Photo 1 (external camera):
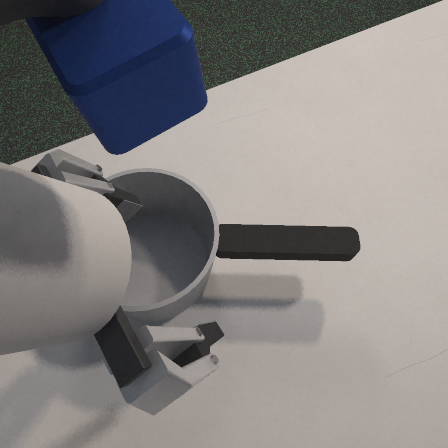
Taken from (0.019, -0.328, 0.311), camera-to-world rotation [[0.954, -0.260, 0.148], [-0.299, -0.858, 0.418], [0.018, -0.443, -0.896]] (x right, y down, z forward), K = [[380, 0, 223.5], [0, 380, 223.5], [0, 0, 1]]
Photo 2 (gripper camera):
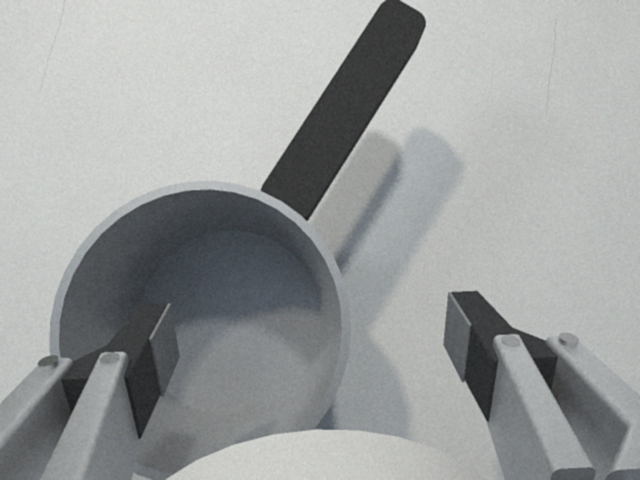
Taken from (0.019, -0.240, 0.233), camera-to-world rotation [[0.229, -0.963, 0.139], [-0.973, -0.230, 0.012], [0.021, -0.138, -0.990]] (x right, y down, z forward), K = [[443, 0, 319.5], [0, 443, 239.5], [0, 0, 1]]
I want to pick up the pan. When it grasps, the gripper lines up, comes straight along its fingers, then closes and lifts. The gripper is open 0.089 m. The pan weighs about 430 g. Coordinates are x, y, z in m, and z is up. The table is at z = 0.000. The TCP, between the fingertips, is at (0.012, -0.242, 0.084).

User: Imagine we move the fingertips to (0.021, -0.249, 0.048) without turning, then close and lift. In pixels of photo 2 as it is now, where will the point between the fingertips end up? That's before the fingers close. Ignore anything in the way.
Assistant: (333, 300)

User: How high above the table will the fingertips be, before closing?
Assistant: 0.048 m

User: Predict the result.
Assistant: It's held firmly, and lifts cleanly.

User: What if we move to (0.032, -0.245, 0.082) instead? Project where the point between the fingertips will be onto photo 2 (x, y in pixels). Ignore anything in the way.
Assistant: (332, 266)

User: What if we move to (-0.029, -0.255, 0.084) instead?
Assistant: (321, 461)
